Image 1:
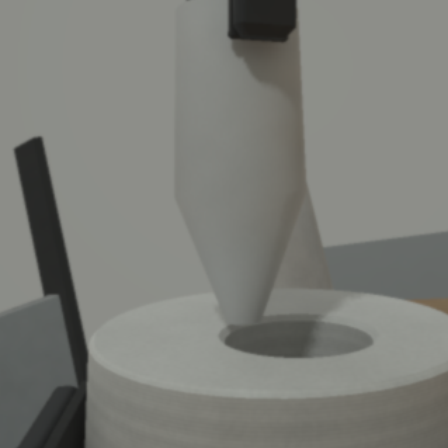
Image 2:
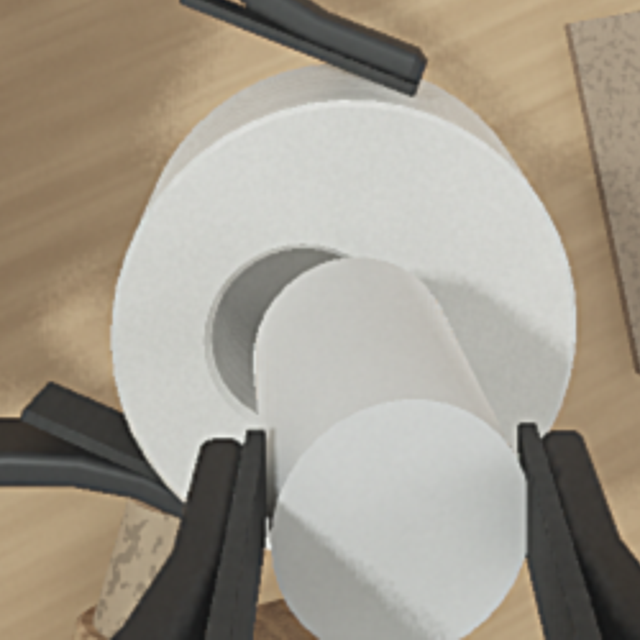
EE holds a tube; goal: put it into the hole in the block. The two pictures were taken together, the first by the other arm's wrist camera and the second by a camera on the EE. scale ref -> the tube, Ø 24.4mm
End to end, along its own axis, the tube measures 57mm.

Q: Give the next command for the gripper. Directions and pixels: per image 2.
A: Tilt the tube's rear end 5 degrees left, pivoting on its tip. Move the tube 4.7 mm left and 8.4 mm away from the camera. Then push it straight in.
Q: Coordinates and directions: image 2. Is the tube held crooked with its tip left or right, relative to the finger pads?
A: left
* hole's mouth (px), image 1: (298, 333)
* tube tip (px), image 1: (243, 321)
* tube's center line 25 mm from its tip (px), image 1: (240, 178)
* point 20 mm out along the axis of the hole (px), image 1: (296, 215)
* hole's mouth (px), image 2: (301, 339)
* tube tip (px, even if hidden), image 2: (332, 284)
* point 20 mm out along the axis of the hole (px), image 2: (300, 409)
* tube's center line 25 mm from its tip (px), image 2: (356, 366)
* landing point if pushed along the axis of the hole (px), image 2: (331, 279)
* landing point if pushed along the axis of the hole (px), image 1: (243, 332)
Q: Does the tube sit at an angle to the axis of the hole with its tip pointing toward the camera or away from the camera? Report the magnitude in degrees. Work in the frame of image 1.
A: toward, 5 degrees
